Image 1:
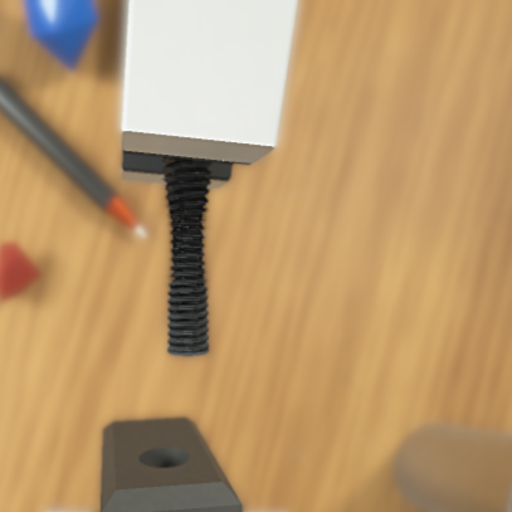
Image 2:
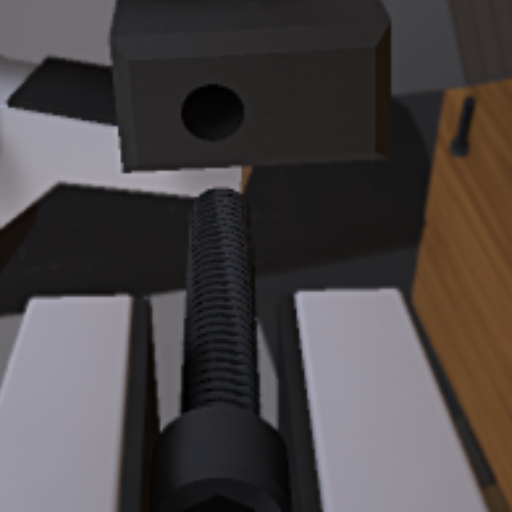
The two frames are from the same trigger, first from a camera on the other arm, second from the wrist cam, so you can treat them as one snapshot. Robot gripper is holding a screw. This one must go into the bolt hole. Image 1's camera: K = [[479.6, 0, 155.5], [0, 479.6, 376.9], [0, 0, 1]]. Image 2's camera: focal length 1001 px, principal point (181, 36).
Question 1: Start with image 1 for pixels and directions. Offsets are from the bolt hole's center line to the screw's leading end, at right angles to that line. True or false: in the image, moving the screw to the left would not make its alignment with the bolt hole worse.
True
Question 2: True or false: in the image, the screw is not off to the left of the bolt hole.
True
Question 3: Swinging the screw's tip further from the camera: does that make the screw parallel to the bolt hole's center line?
no
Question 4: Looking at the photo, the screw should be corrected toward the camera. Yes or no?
Yes
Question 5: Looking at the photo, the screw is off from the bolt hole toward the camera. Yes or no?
No
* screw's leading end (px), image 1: (188, 352)
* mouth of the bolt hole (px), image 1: (164, 457)
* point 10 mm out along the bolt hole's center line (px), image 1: (161, 370)
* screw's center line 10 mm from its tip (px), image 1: (187, 257)
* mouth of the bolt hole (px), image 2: (212, 113)
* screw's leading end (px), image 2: (220, 212)
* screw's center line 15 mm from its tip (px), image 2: (220, 335)
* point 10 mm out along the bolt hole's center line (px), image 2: (215, 168)
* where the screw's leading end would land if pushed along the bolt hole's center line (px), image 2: (217, 142)
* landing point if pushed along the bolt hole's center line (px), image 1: (189, 454)
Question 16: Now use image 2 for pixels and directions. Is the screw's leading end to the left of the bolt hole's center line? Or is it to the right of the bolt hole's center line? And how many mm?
0 mm
